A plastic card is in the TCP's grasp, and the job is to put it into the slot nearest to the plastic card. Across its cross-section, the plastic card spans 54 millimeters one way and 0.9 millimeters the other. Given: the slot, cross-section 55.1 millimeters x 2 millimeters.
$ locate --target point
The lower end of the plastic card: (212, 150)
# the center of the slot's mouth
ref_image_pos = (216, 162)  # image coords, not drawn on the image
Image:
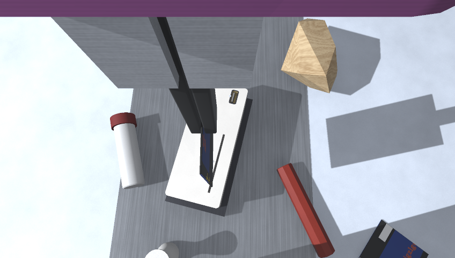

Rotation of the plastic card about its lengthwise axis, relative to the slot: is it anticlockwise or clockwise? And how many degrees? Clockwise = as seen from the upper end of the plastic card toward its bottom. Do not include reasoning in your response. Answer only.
Anticlockwise, 14 degrees
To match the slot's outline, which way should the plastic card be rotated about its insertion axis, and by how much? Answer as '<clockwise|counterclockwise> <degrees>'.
clockwise 14
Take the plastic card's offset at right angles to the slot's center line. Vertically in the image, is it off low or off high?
High
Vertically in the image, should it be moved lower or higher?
Lower
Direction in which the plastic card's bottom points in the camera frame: [0.00, 0.28, 0.96]
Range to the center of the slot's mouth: 24.3 cm
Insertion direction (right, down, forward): [0.00, 0.28, 0.96]
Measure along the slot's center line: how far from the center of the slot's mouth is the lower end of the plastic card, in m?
Hard to tell from nearly end-on: probably 0.0190 to 0.0450 m. A side view would help.
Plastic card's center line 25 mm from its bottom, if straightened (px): (210, 143)
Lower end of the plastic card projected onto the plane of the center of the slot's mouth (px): (215, 159)
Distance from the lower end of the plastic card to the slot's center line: 0.0029 m
